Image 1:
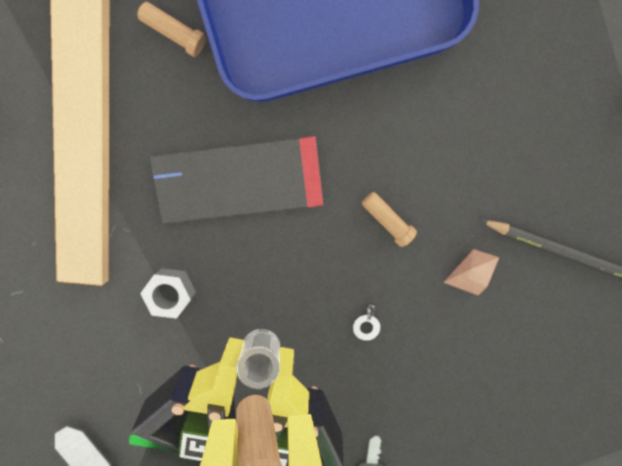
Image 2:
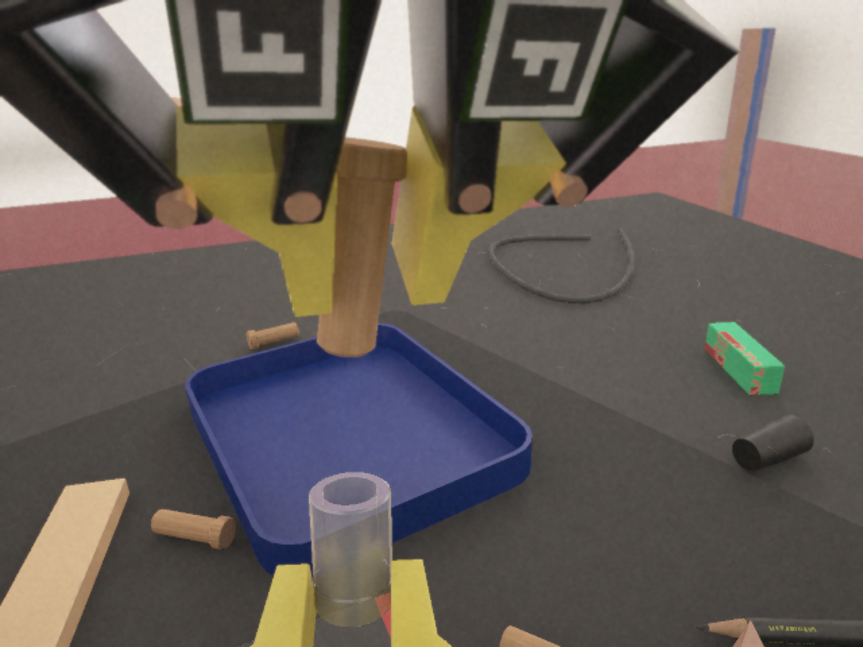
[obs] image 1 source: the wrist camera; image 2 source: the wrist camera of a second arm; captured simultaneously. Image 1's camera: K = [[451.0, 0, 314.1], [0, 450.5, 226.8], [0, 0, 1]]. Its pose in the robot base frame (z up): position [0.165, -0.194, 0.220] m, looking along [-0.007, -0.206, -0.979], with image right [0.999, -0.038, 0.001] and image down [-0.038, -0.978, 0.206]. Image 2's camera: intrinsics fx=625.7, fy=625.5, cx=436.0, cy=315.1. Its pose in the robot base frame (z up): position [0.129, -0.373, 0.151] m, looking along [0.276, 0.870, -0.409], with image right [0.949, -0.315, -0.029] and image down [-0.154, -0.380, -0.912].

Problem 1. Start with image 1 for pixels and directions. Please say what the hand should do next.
Tilt the held rod's tail end 8° left and 7° towards the camera, pivoting on its tip. Move the held rod 2.0 mm towards the camera. Then guide it straight in.
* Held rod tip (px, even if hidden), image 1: [253, 409]
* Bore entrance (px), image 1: [258, 368]
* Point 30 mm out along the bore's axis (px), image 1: [253, 403]
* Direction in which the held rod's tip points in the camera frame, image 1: [-0.19, -0.18, 0.97]
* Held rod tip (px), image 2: [345, 347]
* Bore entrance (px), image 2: [350, 490]
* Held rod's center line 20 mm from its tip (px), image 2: [357, 237]
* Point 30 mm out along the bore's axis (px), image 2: [344, 339]
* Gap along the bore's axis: 29.1 mm
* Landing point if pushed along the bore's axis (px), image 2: [351, 496]
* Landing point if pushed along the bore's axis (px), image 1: [258, 373]
